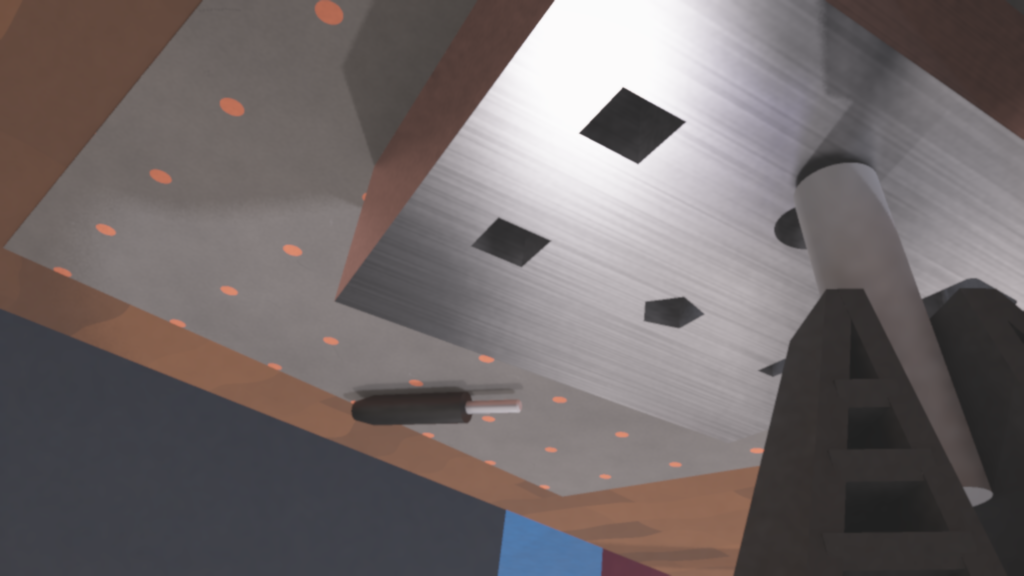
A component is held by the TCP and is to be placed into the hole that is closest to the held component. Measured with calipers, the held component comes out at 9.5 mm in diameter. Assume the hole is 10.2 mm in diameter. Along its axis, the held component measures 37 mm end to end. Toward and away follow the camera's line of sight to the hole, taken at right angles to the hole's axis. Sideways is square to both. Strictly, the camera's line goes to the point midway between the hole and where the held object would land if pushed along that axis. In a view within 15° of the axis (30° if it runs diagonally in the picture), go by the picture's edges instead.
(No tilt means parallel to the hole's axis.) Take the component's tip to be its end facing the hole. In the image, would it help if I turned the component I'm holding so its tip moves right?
Yes
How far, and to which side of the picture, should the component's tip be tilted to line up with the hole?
7° to the right
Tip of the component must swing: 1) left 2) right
2
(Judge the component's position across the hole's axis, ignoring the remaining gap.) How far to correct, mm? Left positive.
2.8 mm
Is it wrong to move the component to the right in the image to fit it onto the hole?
Yes
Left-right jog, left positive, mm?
2.8 mm
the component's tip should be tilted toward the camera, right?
no
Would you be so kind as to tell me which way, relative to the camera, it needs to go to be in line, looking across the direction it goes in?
Away from the camera
